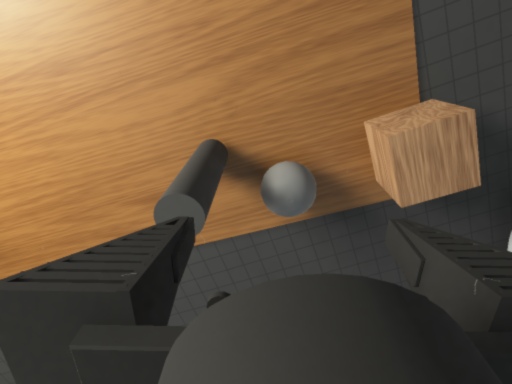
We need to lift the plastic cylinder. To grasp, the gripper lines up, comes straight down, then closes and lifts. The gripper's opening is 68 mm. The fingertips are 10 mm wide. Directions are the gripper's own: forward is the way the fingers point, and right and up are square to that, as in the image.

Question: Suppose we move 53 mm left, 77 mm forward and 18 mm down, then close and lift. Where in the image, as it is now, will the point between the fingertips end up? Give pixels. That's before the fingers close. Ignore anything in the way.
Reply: [192, 191]

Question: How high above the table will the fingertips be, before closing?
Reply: 76 mm

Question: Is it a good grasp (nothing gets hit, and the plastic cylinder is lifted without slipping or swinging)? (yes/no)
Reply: yes
